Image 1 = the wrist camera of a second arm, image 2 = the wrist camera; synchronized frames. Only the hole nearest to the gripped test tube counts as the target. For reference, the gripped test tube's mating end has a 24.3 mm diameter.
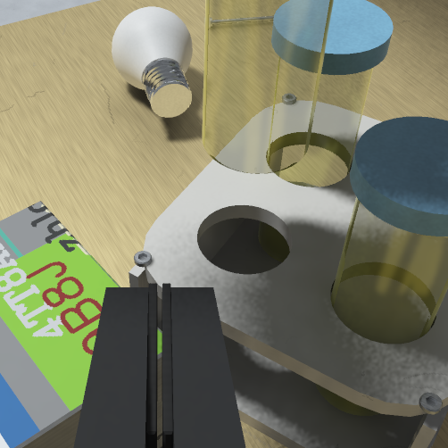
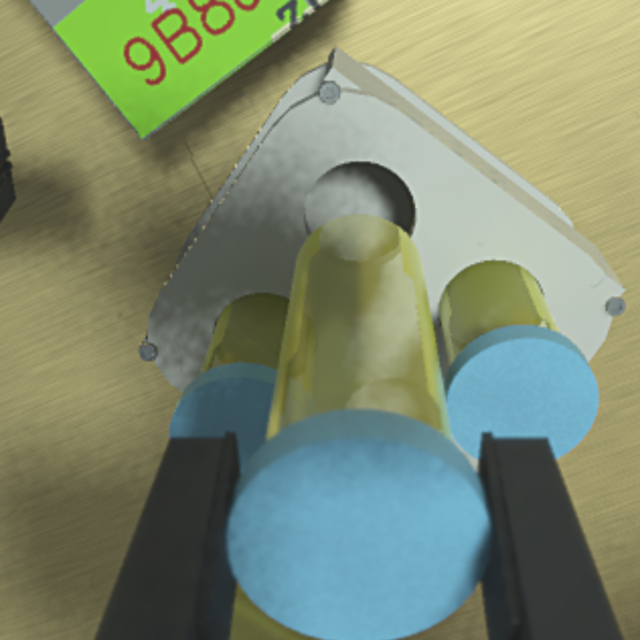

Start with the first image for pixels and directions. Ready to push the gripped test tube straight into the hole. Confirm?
Yes. It's lined up and straight, so guide it straight in.
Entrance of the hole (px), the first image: (244, 238)
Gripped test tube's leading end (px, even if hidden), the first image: (254, 141)
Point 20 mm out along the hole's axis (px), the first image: (249, 182)
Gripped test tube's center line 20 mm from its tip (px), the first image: (262, 66)
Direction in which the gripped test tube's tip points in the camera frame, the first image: [0.03, 0.68, 0.73]
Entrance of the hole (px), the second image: (359, 216)
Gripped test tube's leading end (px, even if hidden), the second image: (359, 273)
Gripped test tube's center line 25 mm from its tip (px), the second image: (359, 331)
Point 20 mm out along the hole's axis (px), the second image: (359, 248)
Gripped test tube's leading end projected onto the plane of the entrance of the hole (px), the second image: (359, 217)
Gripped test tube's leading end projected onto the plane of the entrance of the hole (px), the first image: (245, 238)
